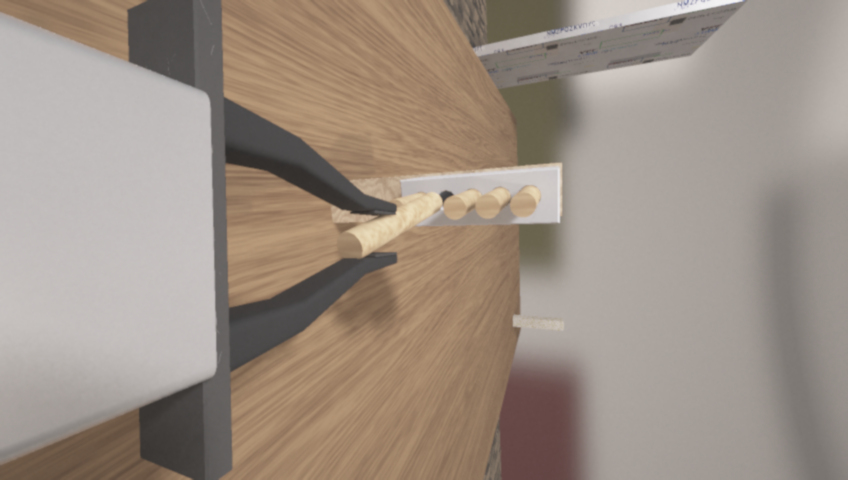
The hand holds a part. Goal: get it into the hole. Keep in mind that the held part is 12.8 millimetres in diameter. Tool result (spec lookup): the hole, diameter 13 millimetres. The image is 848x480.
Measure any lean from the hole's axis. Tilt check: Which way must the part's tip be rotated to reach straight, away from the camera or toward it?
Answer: The tip must be rotated 6.8° away from the camera.
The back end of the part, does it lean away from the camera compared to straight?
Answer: Yes
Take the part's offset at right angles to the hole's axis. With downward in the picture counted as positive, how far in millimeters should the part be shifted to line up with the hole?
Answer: +2 mm
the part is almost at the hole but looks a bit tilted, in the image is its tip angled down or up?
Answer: its tip is angled up.
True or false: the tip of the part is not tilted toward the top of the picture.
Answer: False
